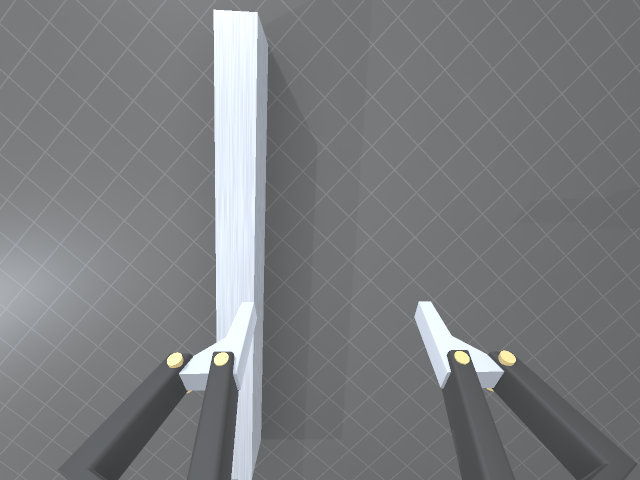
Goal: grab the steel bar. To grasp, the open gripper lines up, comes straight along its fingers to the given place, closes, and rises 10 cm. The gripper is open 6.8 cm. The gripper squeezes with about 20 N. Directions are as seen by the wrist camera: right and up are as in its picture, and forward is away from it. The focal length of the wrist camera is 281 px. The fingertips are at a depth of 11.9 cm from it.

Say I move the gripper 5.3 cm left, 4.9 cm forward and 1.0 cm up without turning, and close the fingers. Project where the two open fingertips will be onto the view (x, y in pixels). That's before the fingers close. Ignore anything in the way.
(185, 273) and (299, 272)

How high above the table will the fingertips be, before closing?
1.9 cm

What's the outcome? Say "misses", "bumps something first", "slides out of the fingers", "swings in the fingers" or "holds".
holds

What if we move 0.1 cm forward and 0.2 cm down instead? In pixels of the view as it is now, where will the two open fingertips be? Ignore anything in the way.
(256, 313) and (415, 312)

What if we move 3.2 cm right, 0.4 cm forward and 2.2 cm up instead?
(331, 258) and (486, 257)

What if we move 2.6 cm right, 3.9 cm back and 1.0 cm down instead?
(314, 380) and (552, 379)

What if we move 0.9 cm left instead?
(233, 310) and (394, 309)

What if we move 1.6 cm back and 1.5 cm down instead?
(245, 362) and (431, 361)

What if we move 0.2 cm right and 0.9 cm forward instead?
(263, 305) and (413, 304)

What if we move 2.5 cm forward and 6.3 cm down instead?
(267, 421) and (399, 420)

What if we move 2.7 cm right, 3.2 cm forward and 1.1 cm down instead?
(320, 316) and (446, 316)
